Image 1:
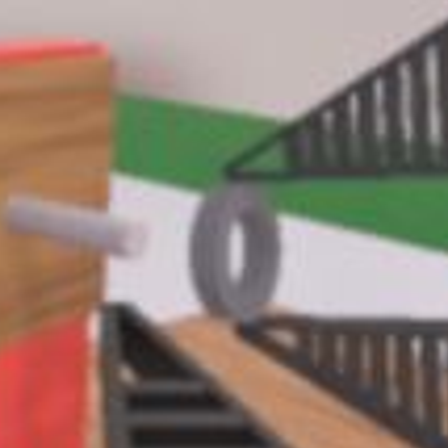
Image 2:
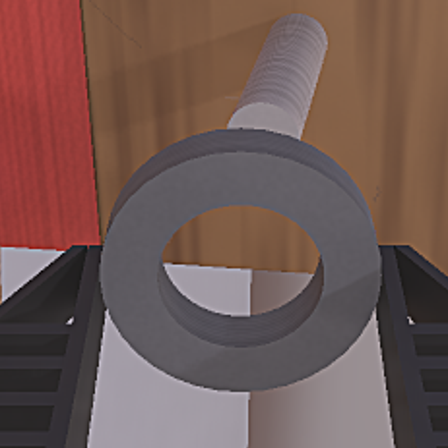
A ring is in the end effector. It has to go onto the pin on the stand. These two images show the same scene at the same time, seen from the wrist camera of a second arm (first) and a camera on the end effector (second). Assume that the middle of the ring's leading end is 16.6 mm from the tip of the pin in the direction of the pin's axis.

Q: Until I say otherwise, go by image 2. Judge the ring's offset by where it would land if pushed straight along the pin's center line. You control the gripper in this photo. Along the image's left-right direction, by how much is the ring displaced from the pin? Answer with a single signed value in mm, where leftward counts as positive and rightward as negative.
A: -1.8 mm

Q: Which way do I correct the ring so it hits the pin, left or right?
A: left

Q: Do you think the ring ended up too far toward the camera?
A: No

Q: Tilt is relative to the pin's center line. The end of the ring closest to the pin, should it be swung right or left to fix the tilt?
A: It should be swung right.

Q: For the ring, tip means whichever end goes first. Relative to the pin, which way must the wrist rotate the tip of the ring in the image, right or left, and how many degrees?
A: Right, 9 degrees
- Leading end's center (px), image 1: (223, 250)
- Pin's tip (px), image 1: (137, 241)
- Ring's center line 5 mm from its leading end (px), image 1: (246, 251)
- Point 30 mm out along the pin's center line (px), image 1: (274, 270)
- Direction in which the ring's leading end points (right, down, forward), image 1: [-0.78, -0.02, 0.62]
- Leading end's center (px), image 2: (240, 249)
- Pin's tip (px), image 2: (262, 136)
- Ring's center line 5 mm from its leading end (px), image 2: (240, 275)
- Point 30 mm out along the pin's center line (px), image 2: (212, 273)
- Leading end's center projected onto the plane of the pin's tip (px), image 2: (264, 177)
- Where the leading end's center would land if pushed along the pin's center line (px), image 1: (151, 235)

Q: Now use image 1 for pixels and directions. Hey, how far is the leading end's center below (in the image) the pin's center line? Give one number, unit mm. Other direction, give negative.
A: -1.7

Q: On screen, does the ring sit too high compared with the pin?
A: Yes
